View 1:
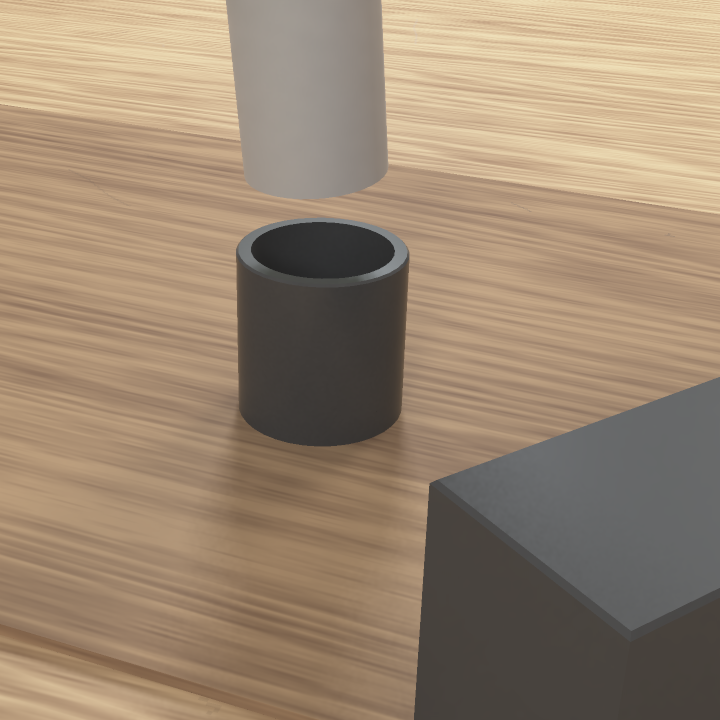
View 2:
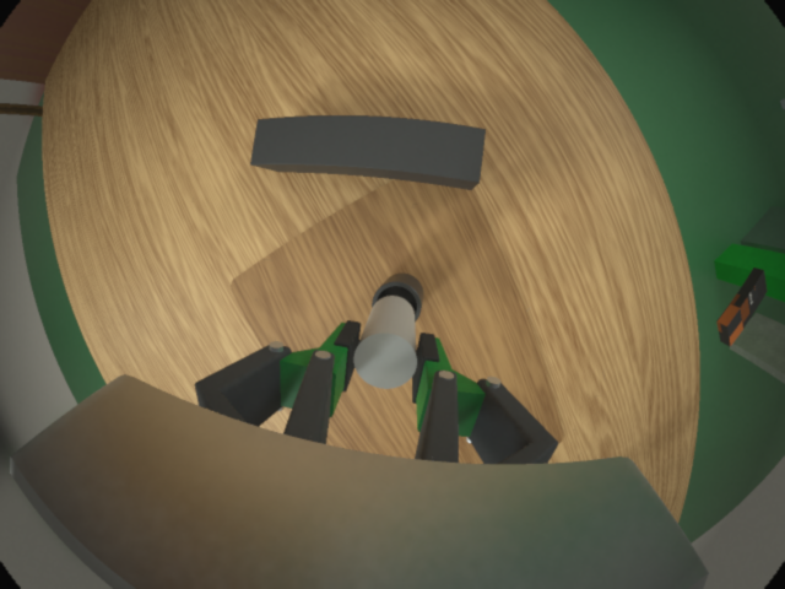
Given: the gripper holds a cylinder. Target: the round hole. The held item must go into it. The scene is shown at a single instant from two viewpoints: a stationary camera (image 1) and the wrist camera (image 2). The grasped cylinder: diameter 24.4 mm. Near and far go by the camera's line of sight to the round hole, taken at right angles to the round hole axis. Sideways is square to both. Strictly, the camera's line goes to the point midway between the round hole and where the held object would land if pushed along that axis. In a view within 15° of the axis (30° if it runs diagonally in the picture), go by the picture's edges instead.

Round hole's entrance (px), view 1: (323, 249)
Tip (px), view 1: (316, 169)
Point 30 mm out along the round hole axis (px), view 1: (325, 77)
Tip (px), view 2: (392, 317)
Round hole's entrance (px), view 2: (396, 306)
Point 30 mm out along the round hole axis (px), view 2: (388, 322)
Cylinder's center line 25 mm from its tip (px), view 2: (389, 334)
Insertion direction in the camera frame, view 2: [0.15, -0.24, 0.96]
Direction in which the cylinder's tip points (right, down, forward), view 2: [0.05, -0.25, 0.97]
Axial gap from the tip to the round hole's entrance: 14 mm
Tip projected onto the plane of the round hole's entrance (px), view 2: (395, 310)
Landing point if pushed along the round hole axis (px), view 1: (315, 244)

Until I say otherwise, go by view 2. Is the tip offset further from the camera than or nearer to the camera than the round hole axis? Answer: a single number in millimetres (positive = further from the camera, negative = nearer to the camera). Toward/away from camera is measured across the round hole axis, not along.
2

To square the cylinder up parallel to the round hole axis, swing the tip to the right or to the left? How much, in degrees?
5° right

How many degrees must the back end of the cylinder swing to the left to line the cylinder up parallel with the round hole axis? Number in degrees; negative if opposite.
5

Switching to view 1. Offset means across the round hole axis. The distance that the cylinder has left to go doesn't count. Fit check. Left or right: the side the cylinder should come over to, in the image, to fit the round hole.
Right

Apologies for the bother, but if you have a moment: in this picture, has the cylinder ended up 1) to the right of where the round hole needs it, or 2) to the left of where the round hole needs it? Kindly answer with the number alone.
2

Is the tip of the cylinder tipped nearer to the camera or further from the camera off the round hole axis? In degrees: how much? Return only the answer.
3° further

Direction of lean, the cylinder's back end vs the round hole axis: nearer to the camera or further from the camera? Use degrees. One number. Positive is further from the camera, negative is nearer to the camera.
-3
